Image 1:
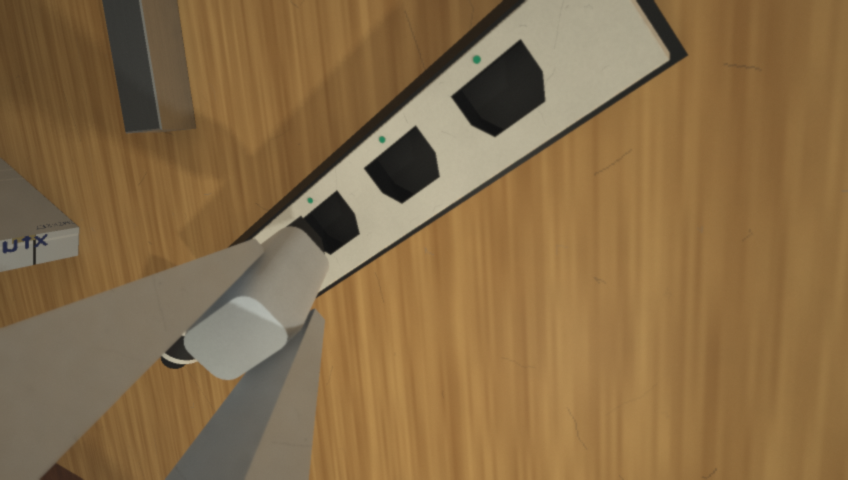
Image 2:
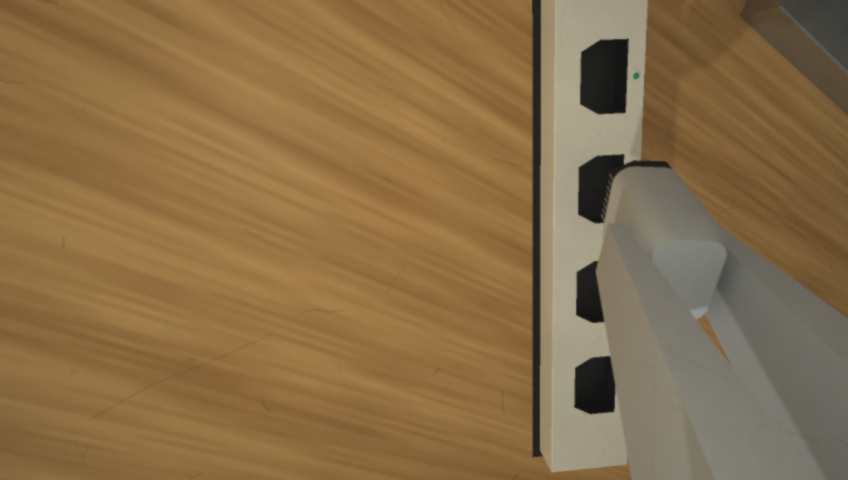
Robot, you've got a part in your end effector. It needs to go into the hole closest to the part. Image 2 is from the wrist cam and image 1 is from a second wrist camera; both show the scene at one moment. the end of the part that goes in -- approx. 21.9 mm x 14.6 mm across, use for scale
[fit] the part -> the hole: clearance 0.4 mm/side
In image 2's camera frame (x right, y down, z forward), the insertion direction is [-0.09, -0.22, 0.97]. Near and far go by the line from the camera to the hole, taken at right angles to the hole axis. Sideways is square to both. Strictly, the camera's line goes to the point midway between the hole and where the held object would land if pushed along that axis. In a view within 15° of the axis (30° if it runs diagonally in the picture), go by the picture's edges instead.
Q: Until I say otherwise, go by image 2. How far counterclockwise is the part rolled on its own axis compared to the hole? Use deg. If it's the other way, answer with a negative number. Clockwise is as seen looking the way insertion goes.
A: -3

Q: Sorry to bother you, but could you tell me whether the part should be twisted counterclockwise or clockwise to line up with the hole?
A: Counterclockwise

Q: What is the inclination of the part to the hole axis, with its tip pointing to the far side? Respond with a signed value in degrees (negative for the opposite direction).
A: 5

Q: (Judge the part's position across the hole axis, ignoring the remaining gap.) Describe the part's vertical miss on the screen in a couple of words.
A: Too far up

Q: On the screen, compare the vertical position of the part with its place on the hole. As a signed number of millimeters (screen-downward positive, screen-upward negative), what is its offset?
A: -0.9 mm
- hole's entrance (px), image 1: (330, 226)
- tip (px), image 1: (290, 254)
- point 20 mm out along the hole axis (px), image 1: (293, 252)
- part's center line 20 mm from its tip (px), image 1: (269, 287)
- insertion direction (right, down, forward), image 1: [0.40, -0.41, 0.82]
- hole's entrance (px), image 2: (600, 189)
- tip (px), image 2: (630, 195)
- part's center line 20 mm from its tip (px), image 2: (650, 229)
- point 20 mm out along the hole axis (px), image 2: (629, 198)
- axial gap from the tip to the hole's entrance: 20.4 mm
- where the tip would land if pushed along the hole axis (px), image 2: (601, 187)
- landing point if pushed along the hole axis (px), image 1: (328, 227)
